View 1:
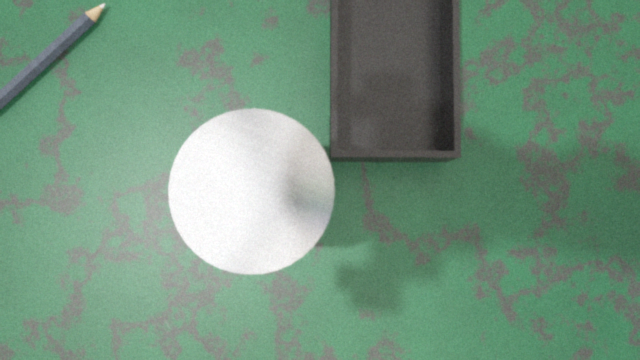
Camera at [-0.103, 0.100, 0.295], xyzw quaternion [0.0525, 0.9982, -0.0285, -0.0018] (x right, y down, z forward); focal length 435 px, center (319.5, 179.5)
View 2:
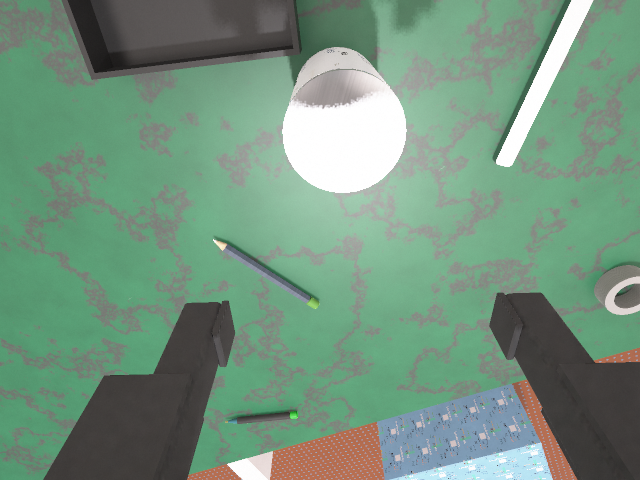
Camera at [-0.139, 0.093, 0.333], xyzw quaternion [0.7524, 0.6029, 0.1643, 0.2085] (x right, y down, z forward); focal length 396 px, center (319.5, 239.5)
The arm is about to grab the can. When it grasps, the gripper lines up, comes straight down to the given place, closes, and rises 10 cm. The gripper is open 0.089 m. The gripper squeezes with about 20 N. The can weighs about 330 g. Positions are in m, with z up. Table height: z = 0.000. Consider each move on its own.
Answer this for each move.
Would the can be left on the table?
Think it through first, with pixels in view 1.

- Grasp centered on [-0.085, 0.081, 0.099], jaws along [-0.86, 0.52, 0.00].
Open fingertips: [187, 126] and [364, 208]
Their height above the table: 0.099 m
Way in: clear.
The fingers overlap it by 0.023 m from their tips.
Width at the pads: 0.063 m
Once gripped, the pads press on it about 10° from head-on.
Weight: about 330 g
Center of mass: [269, 194], 0.013 m horizontally from the middle of where it's gripped
The pads can hold that.
Answer: No

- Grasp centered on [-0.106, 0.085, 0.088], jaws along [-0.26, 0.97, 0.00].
Open fingertips: [288, 87] and [355, 260]
Their height above the table: 0.088 m
Way in: clear.
The fingers overlap it by 0.034 m from their tips.
They meet a corner or a slope.
That's too steep for friction to hold.
Answer: Yes

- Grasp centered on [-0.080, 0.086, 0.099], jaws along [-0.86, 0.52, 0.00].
Open fingertips: [177, 138] and [355, 221]
Their height above the table: 0.099 m
Way in: clear.
The fingers overlap it by 0.023 m from their tips.
Width at the pads: 0.065 m
Once gripped, the pads press on it head-on.
Weight: about 330 g
Center of mass: [269, 194], 0.006 m horizontally from the middle of where it's gripped
The pads can hold that.
Answer: No

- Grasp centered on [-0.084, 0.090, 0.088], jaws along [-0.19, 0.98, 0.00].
Open fingertips: [251, 99] and [305, 277]
Their height above the table: 0.088 m
Way in: clear.
The fingers overlap it by 0.034 m from their tips.
Width at the pads: 0.065 m
Once gripped, the pads press on it head-on.
Weight: about 330 g
Center of mass: [269, 194], 0.007 m horizontally from the middle of where it's gripped
The pads can hold that.
Answer: No

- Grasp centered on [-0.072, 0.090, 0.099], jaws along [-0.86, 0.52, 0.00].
Open fingertips: [159, 148] and [338, 231]
Their height above the table: 0.099 m
Way in: clear.
The fingers overlap it by 0.023 m from their tips.
Width at the pads: 0.065 m
Once gripped, the pads press on it head-on.
Weight: about 330 g
Center of mass: [269, 194], 0.001 m horizontally from the middle of where it's gripped
The pads can hold that.
Answer: No
